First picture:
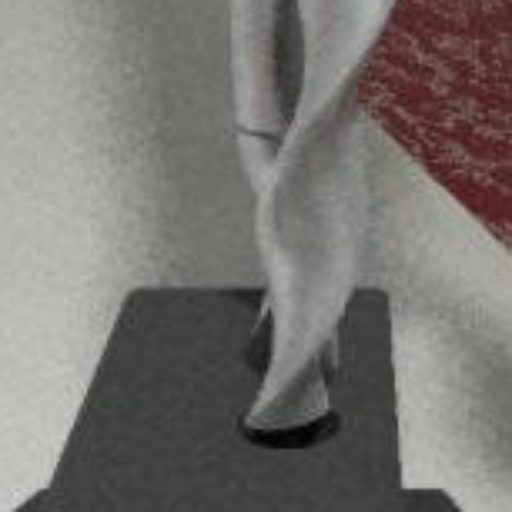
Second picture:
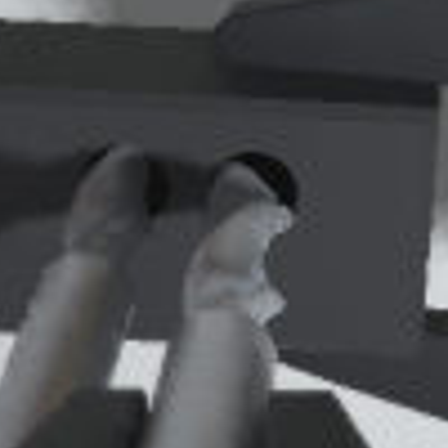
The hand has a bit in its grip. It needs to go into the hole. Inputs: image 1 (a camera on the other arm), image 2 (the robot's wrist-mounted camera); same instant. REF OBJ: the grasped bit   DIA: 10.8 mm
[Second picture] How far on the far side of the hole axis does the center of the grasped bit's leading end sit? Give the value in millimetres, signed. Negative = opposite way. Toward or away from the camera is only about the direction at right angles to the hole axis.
0.1
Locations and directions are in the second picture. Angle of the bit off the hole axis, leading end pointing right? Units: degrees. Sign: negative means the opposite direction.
0
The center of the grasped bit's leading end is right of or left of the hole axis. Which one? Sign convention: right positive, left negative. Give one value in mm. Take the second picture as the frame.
0.0
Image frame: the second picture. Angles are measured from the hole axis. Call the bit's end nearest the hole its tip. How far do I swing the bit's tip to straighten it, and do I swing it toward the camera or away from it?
8°, toward the camera
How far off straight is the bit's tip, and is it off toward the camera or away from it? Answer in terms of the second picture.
8°, away from the camera
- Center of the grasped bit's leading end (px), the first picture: [287, 414]
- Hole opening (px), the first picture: [288, 423]
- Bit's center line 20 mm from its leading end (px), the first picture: [310, 235]
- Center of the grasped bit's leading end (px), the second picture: [253, 197]
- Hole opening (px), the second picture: [254, 192]
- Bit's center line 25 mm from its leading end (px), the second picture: [239, 268]
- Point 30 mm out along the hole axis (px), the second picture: [229, 314]
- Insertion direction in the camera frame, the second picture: [0.04, -0.59, 0.81]
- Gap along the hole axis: 1.2 mm
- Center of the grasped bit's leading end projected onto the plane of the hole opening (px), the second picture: [254, 193]
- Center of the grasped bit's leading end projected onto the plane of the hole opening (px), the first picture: [287, 423]
